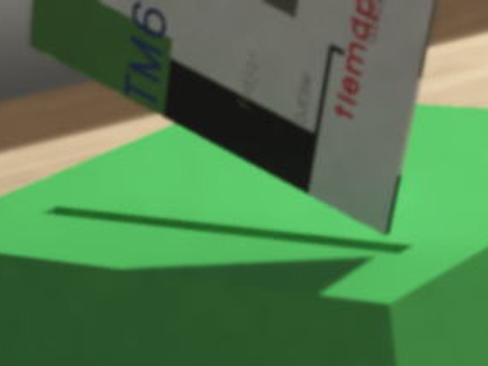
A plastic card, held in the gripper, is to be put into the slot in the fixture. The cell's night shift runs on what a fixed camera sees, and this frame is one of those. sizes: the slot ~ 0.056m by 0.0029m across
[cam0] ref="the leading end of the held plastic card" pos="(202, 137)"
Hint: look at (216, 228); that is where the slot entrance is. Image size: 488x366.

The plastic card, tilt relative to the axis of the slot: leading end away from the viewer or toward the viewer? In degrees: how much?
Away, 14°

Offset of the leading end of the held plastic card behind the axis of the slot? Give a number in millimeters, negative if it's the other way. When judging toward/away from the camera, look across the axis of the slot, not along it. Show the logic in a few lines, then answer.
Leading end at (202, 137), slot at (216, 228)
Gap along the axis ≈ 11.4 mm
Pushed straight in, it lands at (218, 231)
Its miss has a component of 3.7 px toward the viewer
Scale that way ≈ 2.42 px/mm
Offset = 3.7 / 2.42 = 1.5 mm
=> -1.5

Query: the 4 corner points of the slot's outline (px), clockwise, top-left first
(40, 213), (56, 206), (413, 245), (398, 253)

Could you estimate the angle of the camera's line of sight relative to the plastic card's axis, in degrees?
63°

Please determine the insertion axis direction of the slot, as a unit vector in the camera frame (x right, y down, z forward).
[0.11, 0.87, 0.49]

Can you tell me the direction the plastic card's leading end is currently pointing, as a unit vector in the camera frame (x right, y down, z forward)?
[-0.19, 0.74, 0.65]
